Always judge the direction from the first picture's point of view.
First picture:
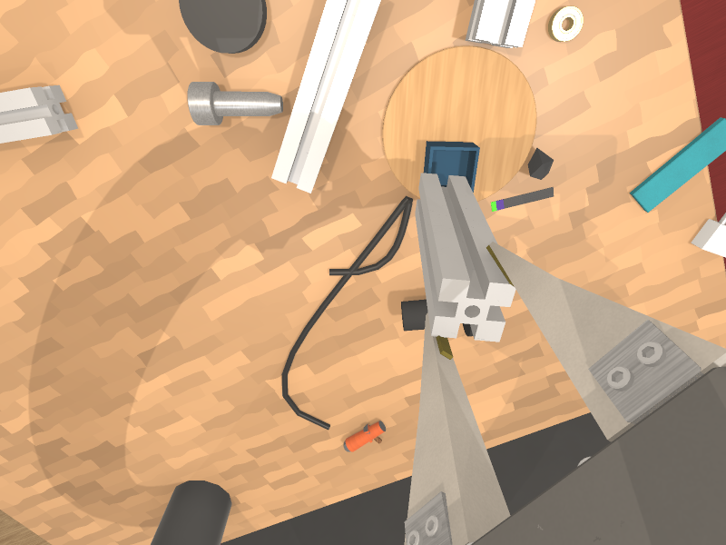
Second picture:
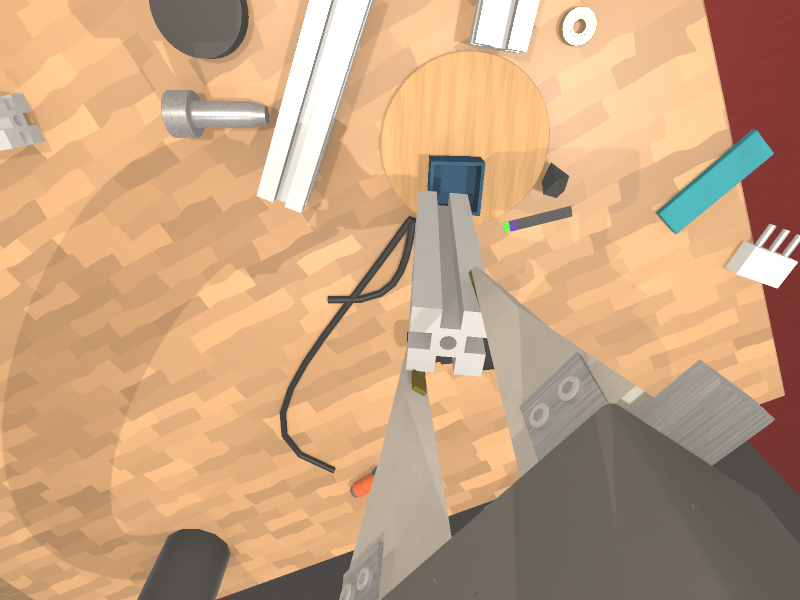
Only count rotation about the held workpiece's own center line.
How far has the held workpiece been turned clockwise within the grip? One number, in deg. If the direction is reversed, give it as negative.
-31

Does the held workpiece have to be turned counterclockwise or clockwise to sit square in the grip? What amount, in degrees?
Clockwise, 31°
